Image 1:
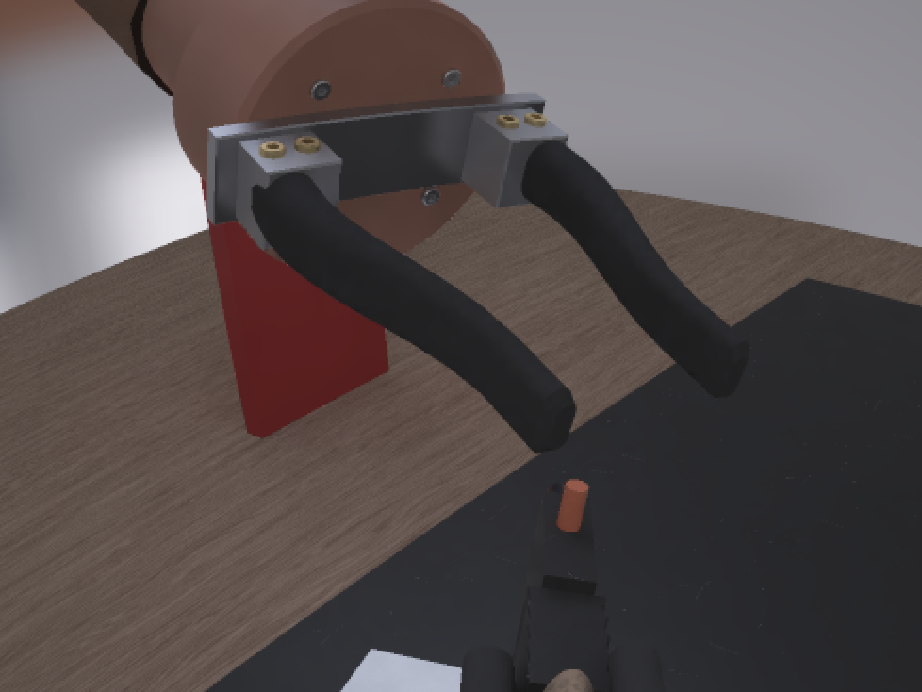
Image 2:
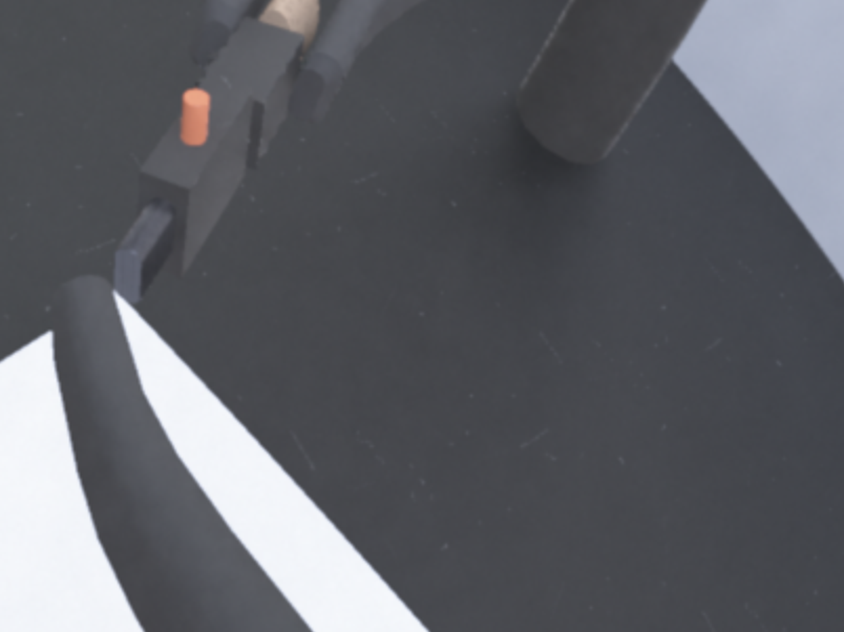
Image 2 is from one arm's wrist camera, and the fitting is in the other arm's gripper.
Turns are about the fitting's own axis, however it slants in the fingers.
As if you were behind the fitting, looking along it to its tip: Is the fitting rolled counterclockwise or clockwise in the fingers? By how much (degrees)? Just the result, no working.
Clockwise, 12°
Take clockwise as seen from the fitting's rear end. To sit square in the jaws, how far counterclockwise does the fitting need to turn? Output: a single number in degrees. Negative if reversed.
12
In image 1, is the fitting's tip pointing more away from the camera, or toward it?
Away
